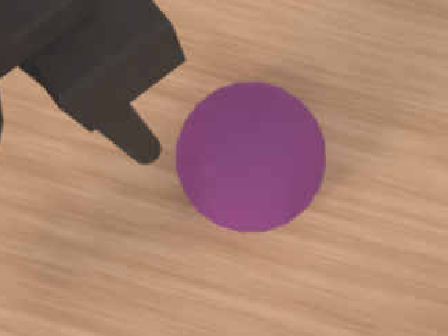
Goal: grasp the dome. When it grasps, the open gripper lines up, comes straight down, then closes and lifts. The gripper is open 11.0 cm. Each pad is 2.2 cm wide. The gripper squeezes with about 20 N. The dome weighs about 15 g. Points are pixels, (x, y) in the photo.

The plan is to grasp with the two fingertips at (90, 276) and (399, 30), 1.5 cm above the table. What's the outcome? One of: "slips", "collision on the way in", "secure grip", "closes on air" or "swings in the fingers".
slips
